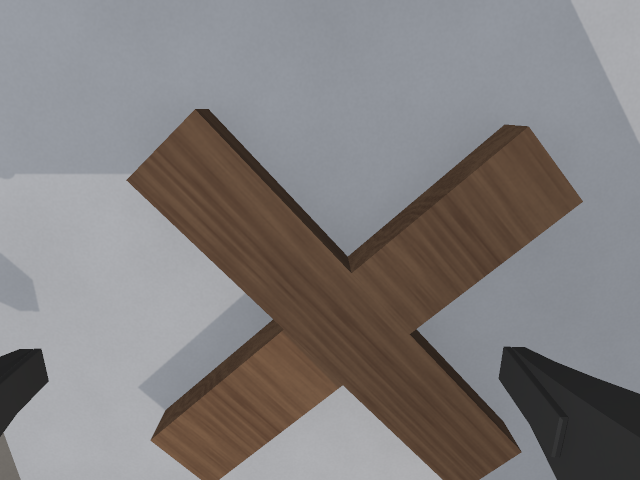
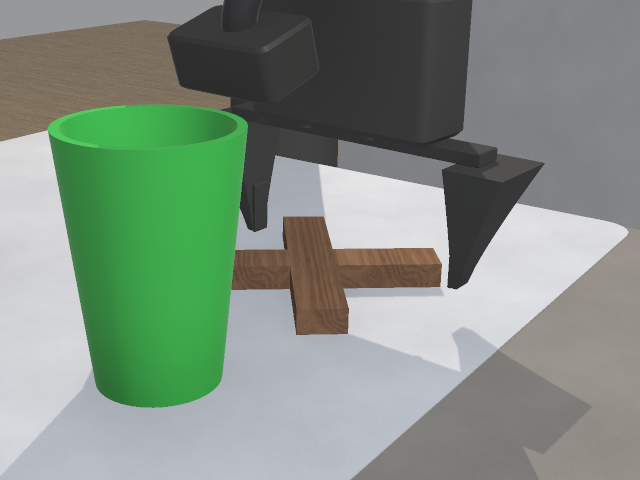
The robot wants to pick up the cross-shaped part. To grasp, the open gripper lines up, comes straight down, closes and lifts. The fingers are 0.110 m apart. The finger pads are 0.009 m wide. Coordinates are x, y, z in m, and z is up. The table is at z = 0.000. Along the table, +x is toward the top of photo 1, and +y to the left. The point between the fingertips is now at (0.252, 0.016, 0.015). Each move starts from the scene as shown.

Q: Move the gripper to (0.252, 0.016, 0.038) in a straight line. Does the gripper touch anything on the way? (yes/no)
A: no

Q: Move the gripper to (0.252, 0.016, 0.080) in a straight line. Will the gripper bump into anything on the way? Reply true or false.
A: false

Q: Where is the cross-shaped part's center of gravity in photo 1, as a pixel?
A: (345, 320)

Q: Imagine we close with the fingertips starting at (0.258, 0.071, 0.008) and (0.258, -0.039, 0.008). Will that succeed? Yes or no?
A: Yes

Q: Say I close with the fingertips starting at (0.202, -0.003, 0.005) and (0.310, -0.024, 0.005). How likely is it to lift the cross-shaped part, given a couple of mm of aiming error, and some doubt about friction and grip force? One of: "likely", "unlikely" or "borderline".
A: likely

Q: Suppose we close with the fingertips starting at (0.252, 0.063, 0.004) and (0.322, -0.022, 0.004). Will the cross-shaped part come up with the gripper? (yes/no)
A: yes

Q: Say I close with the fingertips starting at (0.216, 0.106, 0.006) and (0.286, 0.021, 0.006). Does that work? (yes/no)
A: no

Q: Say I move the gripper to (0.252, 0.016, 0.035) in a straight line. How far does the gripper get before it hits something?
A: All the way

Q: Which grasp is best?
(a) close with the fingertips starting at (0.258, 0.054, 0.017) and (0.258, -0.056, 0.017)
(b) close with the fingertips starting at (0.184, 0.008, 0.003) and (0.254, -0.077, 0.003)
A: (b)
